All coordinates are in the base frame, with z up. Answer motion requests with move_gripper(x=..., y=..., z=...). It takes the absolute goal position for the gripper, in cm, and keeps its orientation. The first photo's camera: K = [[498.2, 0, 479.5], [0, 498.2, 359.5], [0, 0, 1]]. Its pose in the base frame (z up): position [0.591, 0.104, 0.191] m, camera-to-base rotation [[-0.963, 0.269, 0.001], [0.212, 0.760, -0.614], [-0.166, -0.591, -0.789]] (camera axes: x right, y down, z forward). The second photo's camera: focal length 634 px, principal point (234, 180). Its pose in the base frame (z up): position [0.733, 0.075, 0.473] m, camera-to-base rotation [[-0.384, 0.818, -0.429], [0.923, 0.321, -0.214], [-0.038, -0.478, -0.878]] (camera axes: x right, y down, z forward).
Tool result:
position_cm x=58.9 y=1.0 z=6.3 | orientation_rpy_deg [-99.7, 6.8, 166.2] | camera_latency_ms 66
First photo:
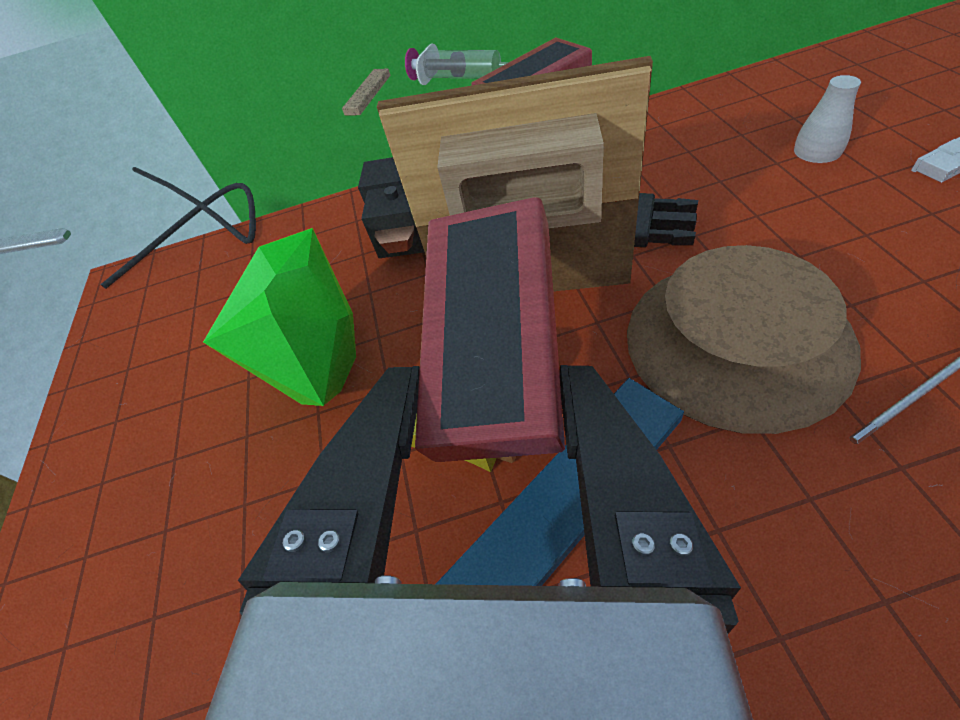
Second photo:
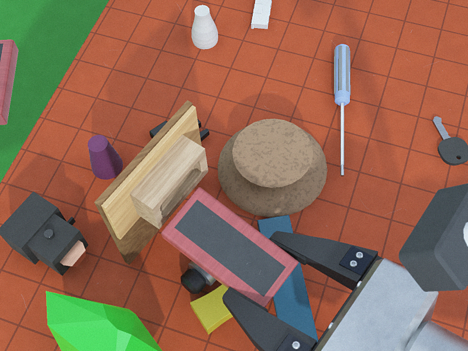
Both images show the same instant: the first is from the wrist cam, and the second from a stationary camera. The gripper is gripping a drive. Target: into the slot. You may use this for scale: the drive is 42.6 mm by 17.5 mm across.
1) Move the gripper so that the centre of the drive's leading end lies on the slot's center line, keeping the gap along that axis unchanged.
move_gripper(x=57.6, y=1.3, z=6.6)
